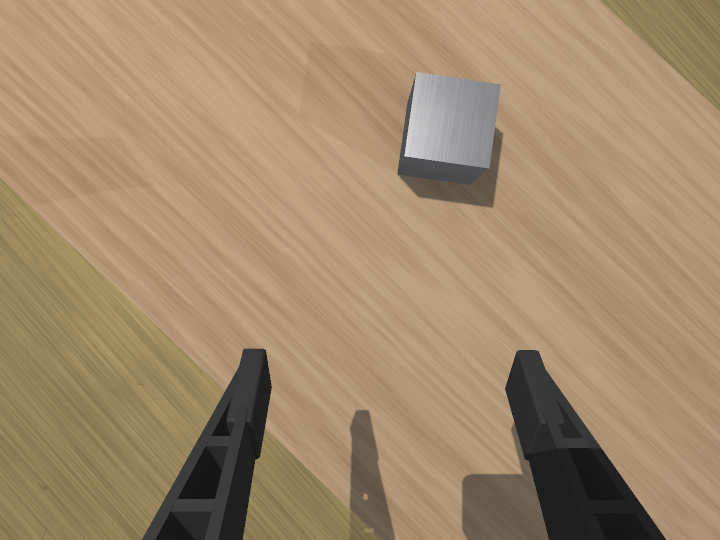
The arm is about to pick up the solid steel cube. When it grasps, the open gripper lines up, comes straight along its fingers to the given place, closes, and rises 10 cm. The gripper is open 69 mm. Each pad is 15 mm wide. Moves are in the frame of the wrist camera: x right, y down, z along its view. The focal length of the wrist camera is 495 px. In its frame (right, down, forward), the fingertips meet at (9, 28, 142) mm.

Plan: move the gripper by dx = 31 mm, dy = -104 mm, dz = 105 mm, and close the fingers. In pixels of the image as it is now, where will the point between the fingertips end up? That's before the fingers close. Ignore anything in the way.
(440, 118)

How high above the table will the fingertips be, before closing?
10 mm

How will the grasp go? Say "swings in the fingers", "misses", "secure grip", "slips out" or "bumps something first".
secure grip
